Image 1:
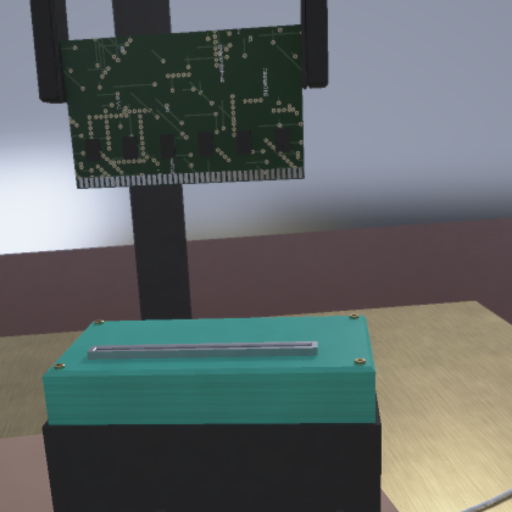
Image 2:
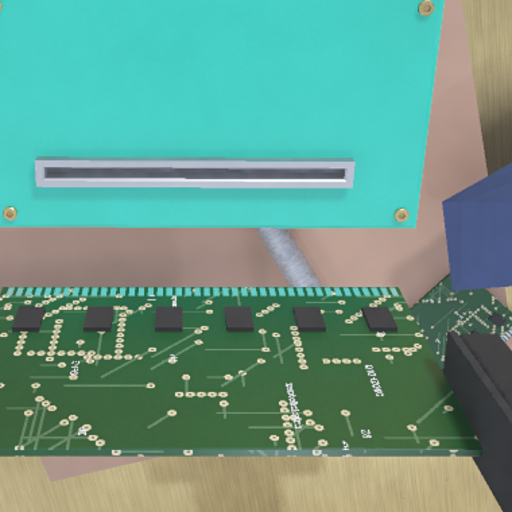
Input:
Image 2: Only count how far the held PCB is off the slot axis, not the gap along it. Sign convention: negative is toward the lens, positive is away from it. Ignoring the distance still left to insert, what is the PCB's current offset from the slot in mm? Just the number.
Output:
2.1
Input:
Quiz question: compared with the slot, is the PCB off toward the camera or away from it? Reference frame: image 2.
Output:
Away from it
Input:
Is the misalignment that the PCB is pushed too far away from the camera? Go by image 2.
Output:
Yes
